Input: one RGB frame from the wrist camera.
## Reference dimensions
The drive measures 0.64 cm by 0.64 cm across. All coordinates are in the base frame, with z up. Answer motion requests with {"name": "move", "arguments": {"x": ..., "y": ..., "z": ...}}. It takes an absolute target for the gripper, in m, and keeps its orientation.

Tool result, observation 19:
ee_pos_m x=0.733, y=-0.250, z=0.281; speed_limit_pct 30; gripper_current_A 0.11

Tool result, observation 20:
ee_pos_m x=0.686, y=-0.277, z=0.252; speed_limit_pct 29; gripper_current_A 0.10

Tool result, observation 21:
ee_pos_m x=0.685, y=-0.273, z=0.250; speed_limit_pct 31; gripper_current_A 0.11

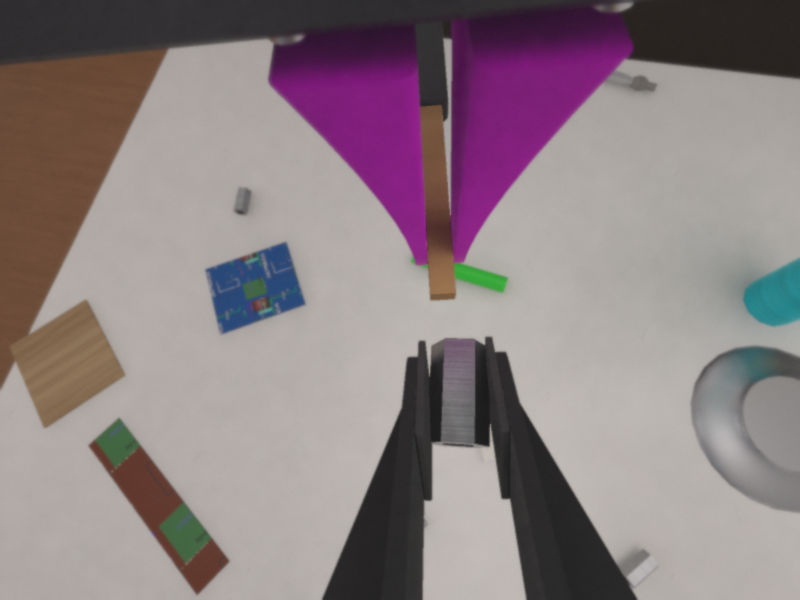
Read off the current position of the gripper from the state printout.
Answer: x=0.685, y=-0.273, z=0.250

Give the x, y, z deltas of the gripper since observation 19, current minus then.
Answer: x=-0.048, y=-0.023, z=-0.031
